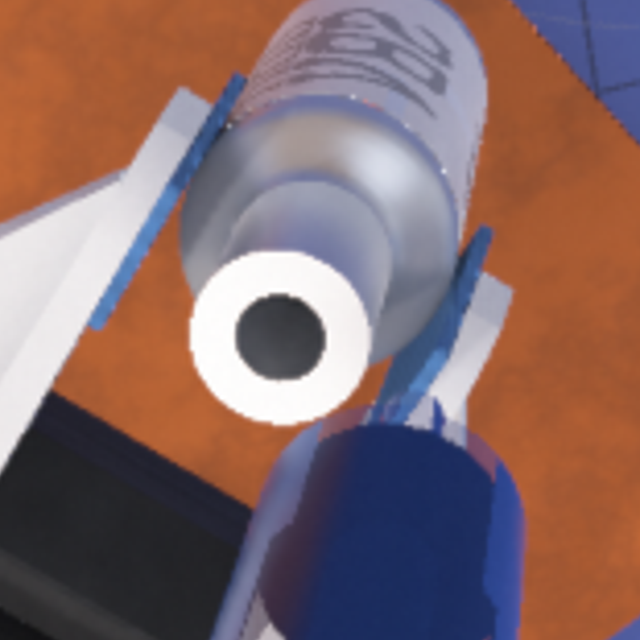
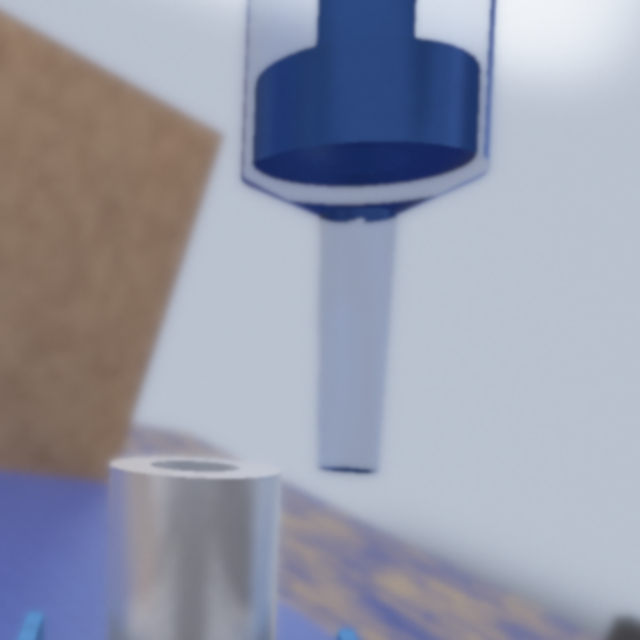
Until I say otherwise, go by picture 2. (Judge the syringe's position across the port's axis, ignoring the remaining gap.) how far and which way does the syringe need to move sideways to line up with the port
11.8 mm left
